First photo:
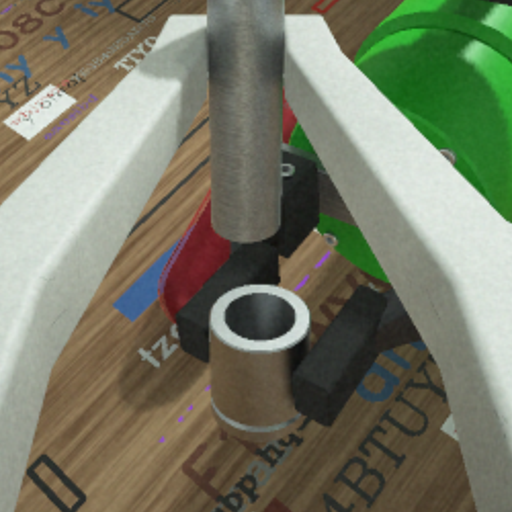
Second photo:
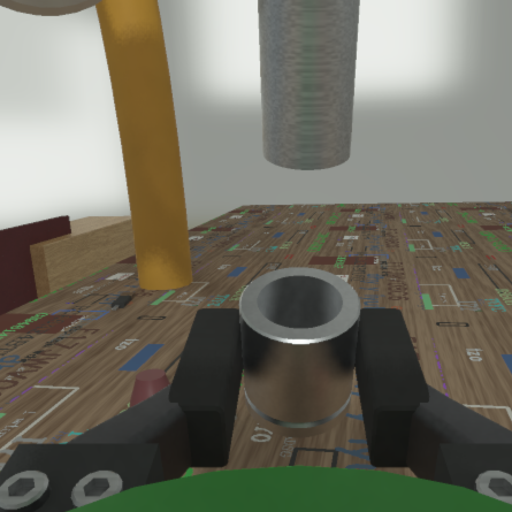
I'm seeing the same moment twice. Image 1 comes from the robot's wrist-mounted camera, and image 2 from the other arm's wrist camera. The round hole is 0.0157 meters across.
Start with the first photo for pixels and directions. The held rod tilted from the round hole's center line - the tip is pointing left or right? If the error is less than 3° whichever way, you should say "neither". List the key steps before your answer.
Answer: Tip at (245, 221)
30 mm back along its center line: (245, 88)
If it were straight, that would be at (245, 87)
The difference has a component of 0.1 px left
At about 5.33 px/mm, that's 0.1 / 5.33 = 0.0 mm
Its tail end leans asin(0.0 / 30) = 0° that way
So: neither
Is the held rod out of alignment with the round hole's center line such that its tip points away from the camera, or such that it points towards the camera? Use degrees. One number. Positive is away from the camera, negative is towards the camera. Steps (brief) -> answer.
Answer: Tip at (245, 221)
30 mm back along its center line: (245, 88)
If it were straight, that would be at (245, 87)
The difference has a component of 1.3 px towards the camera
At about 2.31 px/mm, that's 1.3 / 2.31 = 0.6 mm
Its tail end leans asin(0.6 / 30) = 1° that way, so its tip points away from the camera
So: +1
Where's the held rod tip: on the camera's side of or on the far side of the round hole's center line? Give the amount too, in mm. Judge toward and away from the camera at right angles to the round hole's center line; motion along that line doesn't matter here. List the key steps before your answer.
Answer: The first photo: tip at (245, 221), round hole at (260, 315)
The second photo: tip at (306, 152), round hole at (299, 300)
Let g be the gap along the axis, d the offset away from the first photo's camera, and s the offset to the right in the first photo
s ≈ -3.0 mm
In the first photo it looks 18.2 mm out along the axis: 0.77 g + 0.64 d + 0.01 s = 18.2
In the second photo it looks 23.6 mm out along the axis: 0.79 g - 0.5 d - 0.36 s = 23.6
Solving: g = 26.4 mm, d = -3.3 mm
So: 3.3 mm to the camera's side
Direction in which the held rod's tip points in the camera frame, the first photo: [0.00, 0.91, 0.42]
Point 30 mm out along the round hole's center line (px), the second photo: (303, 142)
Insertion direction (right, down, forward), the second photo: [-0.01, 0.81, 0.58]
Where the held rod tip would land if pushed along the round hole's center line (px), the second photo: (303, 286)
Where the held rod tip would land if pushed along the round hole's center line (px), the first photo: (245, 326)
